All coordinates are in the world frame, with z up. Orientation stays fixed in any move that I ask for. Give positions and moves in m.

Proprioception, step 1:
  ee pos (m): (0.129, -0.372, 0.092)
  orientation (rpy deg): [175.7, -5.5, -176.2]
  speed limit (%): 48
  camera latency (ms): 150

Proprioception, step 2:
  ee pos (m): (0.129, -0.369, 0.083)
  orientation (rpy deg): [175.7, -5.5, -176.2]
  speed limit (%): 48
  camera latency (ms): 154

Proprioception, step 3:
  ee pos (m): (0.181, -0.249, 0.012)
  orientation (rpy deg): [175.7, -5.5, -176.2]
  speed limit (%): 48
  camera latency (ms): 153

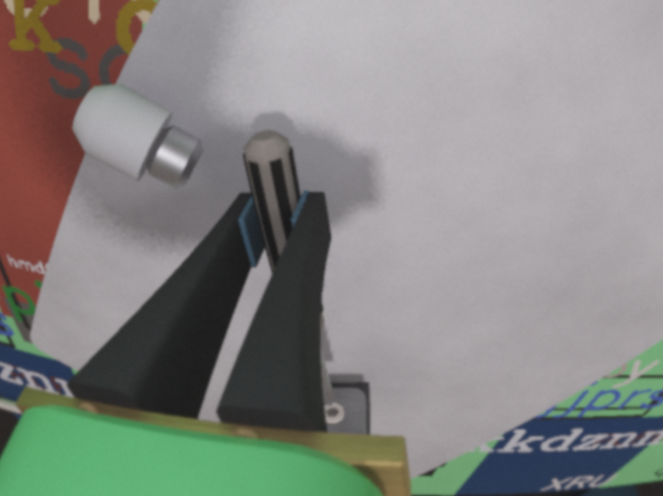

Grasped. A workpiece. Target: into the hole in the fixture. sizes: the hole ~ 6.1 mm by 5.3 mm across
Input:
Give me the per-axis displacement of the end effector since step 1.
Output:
(0.052, 0.123, -0.080)
